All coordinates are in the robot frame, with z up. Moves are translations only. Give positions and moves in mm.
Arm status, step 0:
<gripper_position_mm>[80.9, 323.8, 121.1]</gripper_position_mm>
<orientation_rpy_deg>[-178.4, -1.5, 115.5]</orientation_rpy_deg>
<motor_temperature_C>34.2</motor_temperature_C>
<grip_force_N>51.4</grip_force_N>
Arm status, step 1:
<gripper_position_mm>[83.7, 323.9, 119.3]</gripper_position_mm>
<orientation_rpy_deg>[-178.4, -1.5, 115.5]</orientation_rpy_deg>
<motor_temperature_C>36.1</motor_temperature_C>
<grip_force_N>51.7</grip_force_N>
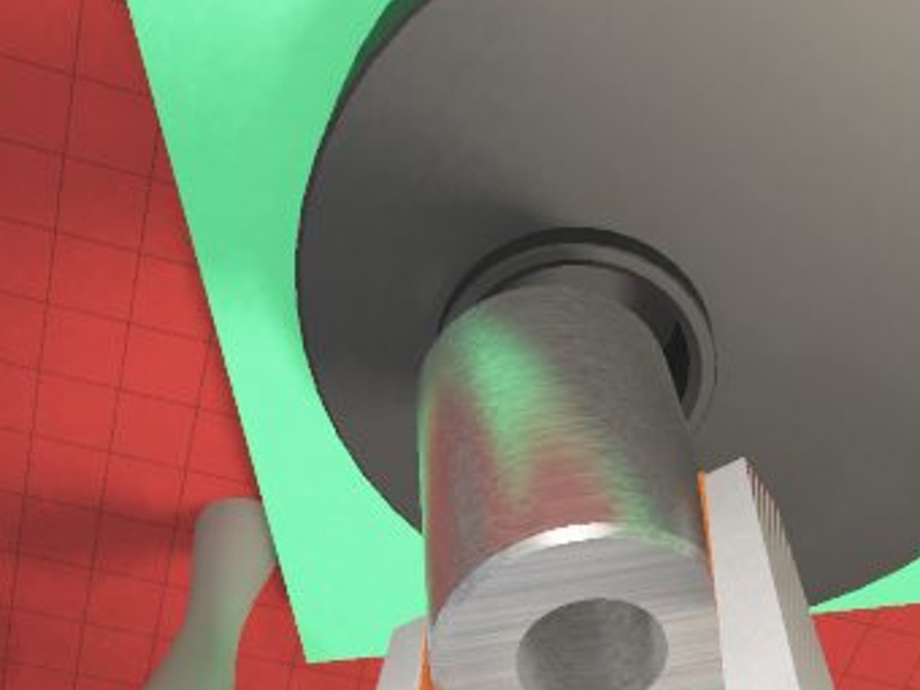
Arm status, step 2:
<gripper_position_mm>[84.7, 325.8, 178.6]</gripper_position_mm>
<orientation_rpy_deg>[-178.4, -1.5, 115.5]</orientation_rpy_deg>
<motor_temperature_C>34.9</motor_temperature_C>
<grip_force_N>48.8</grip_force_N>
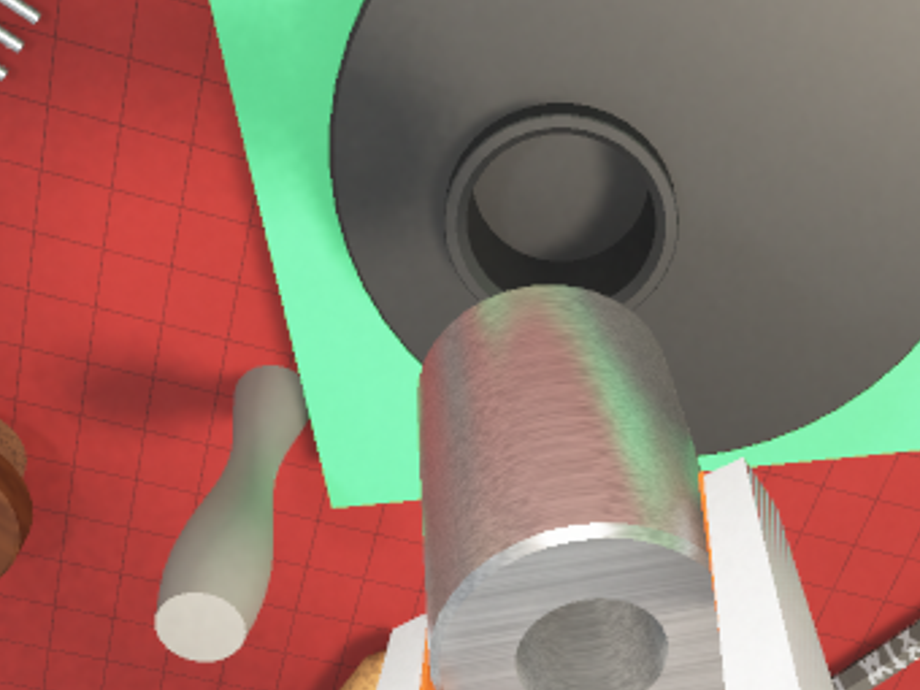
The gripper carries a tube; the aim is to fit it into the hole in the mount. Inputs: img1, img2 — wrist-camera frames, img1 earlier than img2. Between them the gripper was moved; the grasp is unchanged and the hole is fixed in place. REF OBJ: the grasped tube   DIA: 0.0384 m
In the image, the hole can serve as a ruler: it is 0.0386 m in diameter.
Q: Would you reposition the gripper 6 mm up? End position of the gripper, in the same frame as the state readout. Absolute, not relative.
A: [84.7, 325.8, 184.6]
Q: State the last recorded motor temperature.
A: 34.9 C
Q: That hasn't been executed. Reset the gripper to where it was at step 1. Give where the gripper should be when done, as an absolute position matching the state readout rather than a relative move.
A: [83.7, 323.9, 119.3]
